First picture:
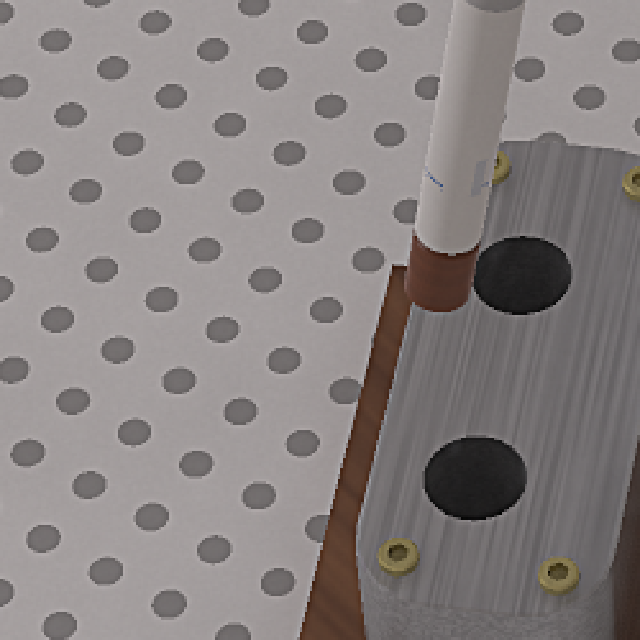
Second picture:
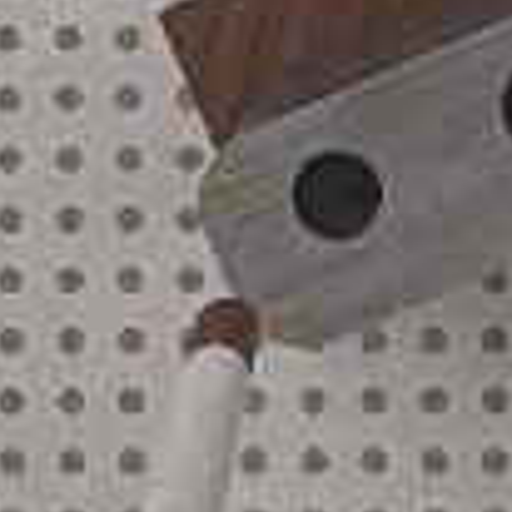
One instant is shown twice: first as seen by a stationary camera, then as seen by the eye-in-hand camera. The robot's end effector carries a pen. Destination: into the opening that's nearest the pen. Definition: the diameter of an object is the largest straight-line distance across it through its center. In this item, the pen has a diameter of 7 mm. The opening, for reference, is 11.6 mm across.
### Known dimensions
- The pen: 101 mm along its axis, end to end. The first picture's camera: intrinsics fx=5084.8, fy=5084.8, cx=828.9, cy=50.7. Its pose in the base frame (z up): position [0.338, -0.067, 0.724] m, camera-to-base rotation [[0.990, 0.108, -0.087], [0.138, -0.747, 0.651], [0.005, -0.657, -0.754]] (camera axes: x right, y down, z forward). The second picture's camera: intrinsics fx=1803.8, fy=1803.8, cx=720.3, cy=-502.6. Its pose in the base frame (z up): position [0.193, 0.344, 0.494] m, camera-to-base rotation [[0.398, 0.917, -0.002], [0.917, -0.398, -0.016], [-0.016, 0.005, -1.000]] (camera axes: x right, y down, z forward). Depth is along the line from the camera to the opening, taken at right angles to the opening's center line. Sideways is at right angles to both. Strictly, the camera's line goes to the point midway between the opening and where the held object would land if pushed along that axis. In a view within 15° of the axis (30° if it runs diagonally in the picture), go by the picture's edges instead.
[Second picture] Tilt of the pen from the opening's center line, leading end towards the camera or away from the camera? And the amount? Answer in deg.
1 deg towards
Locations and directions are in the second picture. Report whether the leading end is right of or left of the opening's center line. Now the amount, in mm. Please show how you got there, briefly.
Leading end at (227, 323), opening at (337, 195)
Gap along the axis ≈ 36.4 mm
Pushed straight in, it lands at (310, 191)
Its miss has a component of 25.3 px left
Scale that way ≈ 7.85 px/mm
Offset = 25.3 / 7.85 = 3.2 mm
Final answer: 3.2 mm left
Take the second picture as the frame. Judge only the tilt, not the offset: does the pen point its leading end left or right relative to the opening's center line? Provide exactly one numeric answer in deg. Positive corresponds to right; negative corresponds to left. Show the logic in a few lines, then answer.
Leading end at (227, 323)
20 mm back along its center line: (200, 439)
If it were straight, that would be at (167, 419)
The difference has a component of 38.6 px right
At about 10.4 px/mm, that's 38.6 / 10.4 = 3.7 mm
Its tail end leans asin(3.7 / 20) = 11° that way, so its leading end points left
Final answer: -11
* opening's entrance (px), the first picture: (475, 478)
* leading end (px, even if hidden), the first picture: (436, 294)
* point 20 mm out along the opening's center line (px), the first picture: (466, 368)
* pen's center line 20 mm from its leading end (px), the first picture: (460, 163)
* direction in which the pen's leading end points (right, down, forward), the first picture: [-0.17, 0.70, 0.69]
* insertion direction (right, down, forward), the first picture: [-0.01, 0.66, 0.75]
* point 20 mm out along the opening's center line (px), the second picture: (297, 263)
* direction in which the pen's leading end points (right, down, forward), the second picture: [-0.14, -0.11, 0.98]
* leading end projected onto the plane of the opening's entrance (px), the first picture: (453, 497)
